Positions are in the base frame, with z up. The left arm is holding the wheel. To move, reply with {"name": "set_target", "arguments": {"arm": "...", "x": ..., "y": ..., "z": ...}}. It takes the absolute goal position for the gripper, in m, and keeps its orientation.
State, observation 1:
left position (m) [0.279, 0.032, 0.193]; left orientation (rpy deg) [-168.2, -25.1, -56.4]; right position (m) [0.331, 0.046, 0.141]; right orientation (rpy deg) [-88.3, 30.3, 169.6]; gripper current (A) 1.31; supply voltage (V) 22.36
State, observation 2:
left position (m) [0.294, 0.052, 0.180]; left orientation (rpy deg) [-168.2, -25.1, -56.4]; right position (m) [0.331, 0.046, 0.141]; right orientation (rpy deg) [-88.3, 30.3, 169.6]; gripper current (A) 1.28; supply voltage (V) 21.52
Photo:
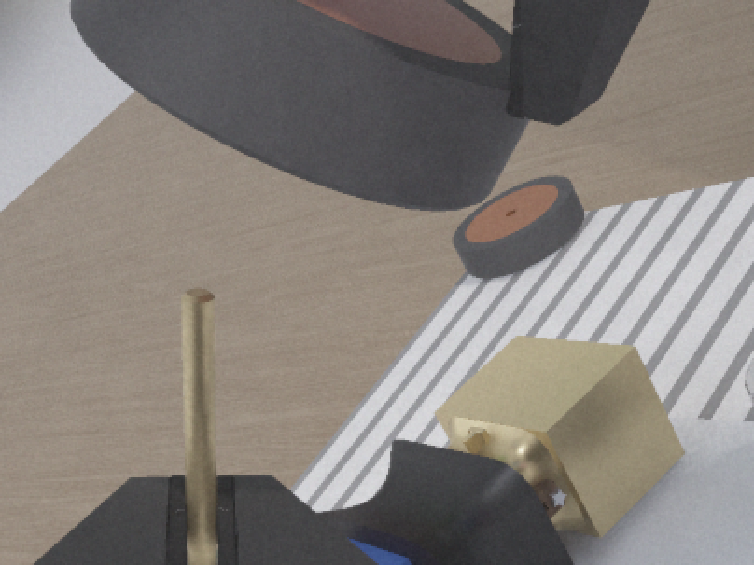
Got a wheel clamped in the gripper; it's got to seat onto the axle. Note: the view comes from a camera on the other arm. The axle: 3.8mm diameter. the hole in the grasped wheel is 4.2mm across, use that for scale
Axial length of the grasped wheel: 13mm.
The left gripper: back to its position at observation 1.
{"name": "set_target", "arguments": {"arm": "left", "x": 0.279, "y": 0.032, "z": 0.193}}
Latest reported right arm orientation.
[-88.3, 30.3, 169.6]
